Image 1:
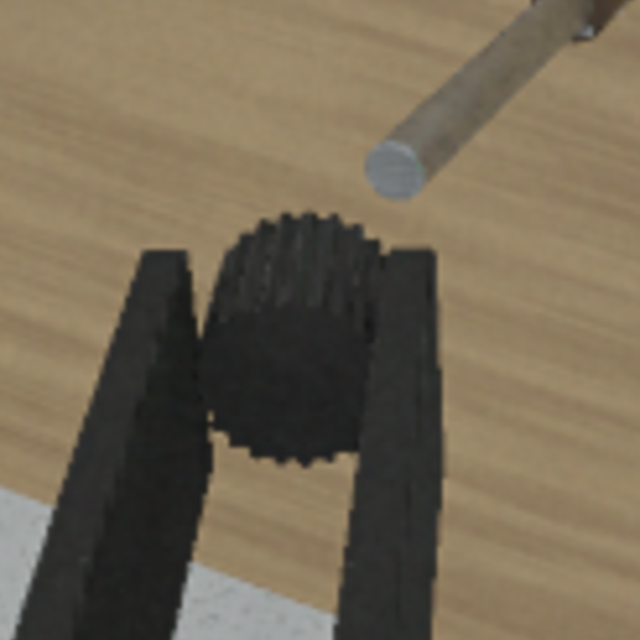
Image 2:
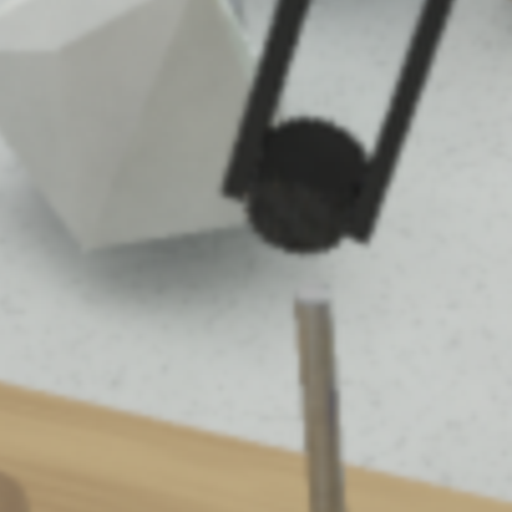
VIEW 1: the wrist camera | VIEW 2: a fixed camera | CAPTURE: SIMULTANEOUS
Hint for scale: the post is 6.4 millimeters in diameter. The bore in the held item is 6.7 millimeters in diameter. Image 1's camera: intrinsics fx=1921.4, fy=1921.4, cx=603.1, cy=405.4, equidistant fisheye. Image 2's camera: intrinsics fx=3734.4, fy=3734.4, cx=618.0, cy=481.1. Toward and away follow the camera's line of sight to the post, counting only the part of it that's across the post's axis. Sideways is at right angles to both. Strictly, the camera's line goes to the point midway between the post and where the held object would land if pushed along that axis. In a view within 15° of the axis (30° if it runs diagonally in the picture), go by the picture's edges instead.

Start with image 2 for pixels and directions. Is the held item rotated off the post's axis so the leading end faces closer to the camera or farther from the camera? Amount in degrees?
Farther, 10 degrees

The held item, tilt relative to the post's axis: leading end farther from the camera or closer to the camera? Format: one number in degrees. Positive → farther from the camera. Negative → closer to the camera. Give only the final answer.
10

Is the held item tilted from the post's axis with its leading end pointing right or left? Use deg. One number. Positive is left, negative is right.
16

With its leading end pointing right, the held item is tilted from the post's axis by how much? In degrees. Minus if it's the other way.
-16

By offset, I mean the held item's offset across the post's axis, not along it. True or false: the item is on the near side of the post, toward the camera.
True

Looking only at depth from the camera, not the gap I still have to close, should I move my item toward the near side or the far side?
Toward the far side.

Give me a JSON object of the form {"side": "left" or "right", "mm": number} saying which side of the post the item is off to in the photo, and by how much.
{"side": "left", "mm": 1.7}

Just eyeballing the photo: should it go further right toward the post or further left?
It should go further right.
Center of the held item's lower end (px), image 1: [310, 292]
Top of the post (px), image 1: [392, 173]
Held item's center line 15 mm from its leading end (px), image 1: [291, 384]
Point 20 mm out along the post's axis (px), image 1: [308, 254]
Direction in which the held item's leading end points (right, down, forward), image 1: [-0.02, -0.57, 0.82]
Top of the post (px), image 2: [312, 291]
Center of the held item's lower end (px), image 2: [296, 217]
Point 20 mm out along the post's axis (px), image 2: [305, 195]
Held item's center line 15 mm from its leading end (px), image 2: [316, 154]
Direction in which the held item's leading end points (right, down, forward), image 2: [-0.28, 0.62, 0.73]
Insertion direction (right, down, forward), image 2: [0.00, 0.75, 0.66]
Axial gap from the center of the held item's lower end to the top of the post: 18.8 mm
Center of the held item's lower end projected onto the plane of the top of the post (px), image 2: [303, 307]
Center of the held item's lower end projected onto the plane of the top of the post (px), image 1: [388, 213]
